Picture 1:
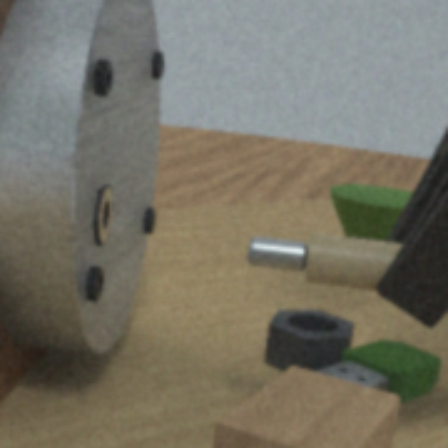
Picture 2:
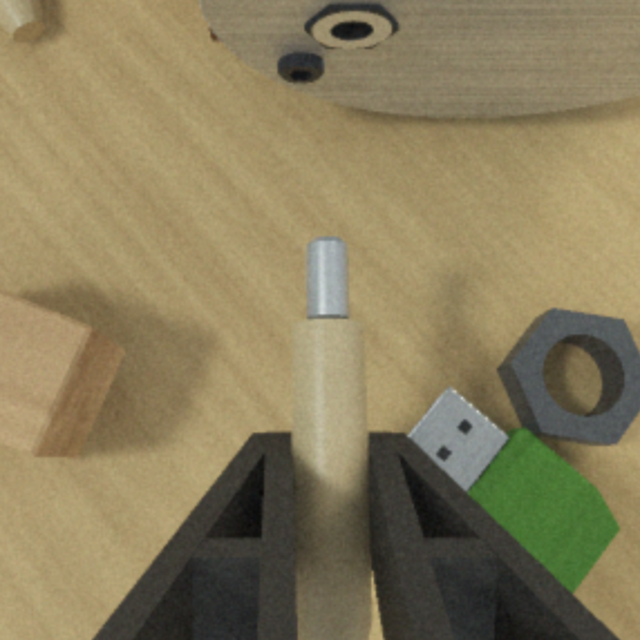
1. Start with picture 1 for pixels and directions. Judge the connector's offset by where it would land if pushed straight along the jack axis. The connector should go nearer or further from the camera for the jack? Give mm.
Further, 3 mm.
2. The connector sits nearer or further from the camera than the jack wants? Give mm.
Nearer, 3 mm.
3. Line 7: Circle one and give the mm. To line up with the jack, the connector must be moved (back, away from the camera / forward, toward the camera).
Back, away from the camera, 3 mm
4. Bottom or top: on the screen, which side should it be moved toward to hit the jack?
top
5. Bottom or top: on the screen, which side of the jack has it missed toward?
bottom
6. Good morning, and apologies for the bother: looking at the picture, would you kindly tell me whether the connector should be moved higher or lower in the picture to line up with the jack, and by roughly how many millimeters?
Higher, by 4 mm
